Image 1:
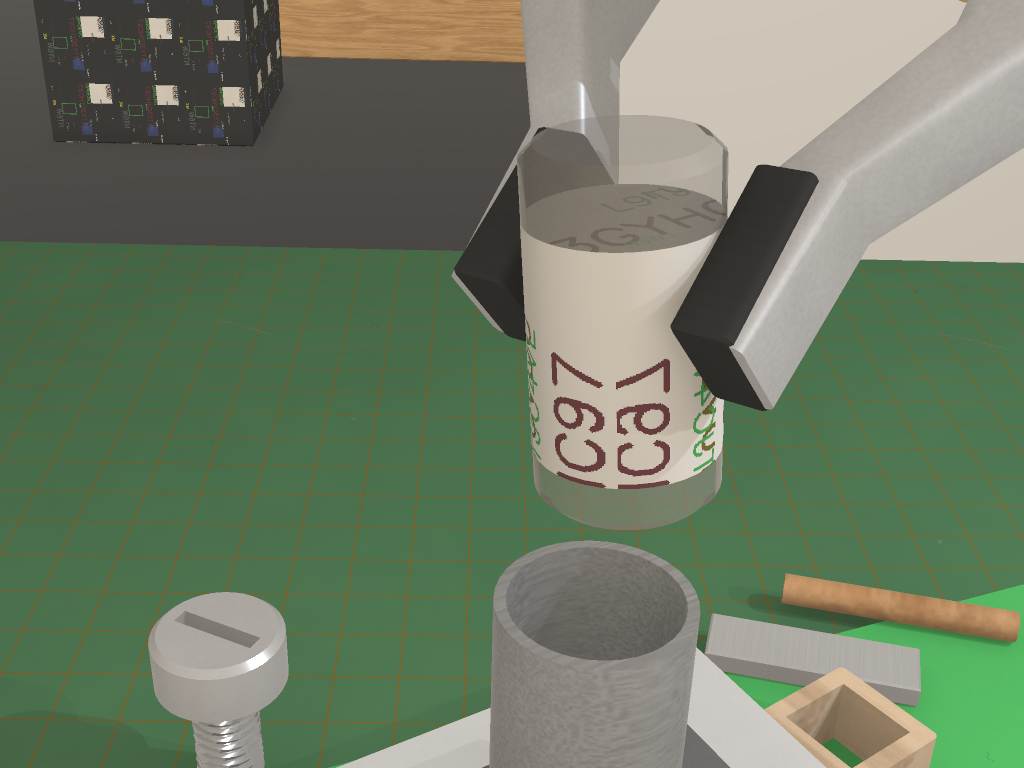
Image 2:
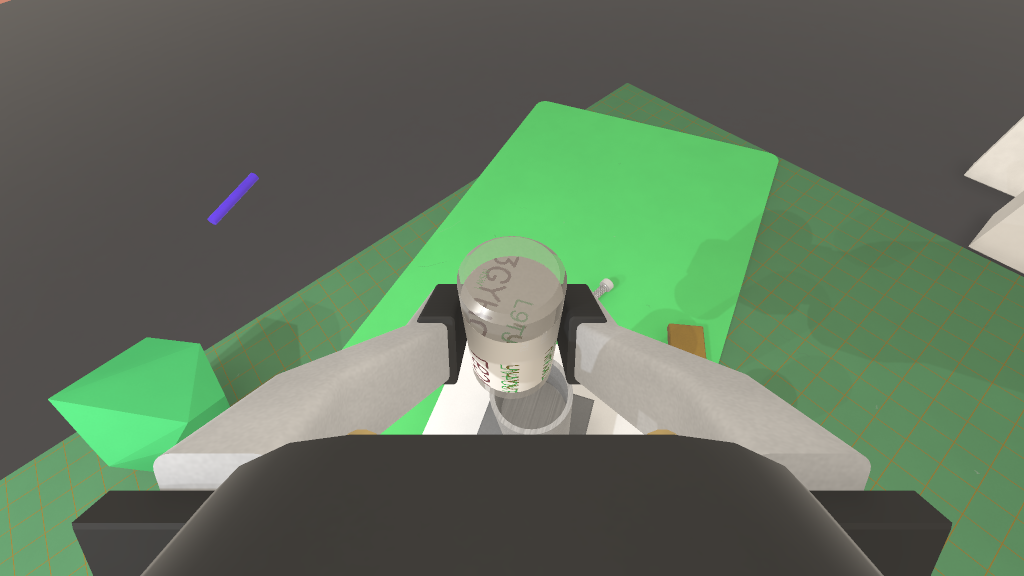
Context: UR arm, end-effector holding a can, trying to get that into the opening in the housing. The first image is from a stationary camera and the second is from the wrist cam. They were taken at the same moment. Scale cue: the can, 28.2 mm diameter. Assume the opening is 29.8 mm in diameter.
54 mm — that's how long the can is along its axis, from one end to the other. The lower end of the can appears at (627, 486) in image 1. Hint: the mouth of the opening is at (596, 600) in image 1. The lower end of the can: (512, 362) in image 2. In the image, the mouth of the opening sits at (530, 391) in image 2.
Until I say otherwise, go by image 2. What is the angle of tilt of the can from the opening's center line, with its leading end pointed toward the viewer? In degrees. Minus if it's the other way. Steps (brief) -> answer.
If it were straight, the can would be seen about 24° from end-on
It's seen about 24° from end-on
Its top leans 24 - 24 = 0°
Answer: 0
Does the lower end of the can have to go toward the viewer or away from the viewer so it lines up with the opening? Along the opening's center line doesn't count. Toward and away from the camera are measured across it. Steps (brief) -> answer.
Image 2: leading end at (512, 362), opening at (530, 391)
Image 1: leading end at (627, 486), opening at (596, 600)
Let g be the gap along the axis, d the offset away from image 2's camera, and s the offset to the right in image 2
s ≈ -5.1 mm
In image 2 it looks 10.9 mm out along the axis: 0.33 g + 0.94 d + 0.04 s = 10.9
In image 1 it looks 17.3 mm out along the axis: 0.79 g - 0.55 d + 0.26 s = 17.3
Solving: g = 25.6 mm, d = 2.8 mm
Answer: toward
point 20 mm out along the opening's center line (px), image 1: (603, 498)
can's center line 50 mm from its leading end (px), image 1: (622, 166)
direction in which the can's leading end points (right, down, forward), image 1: [0.05, 0.89, 0.45]
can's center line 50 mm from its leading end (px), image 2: (512, 281)
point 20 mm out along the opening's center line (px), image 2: (528, 373)
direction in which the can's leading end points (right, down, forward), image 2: [0.00, 0.57, 0.82]
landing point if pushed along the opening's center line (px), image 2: (517, 387)
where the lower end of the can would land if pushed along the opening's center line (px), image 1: (616, 620)
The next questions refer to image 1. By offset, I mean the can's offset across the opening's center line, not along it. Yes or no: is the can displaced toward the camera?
Yes
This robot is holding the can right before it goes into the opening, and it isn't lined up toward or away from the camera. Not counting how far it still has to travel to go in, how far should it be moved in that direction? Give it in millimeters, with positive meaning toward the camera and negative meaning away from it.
-4.7 mm
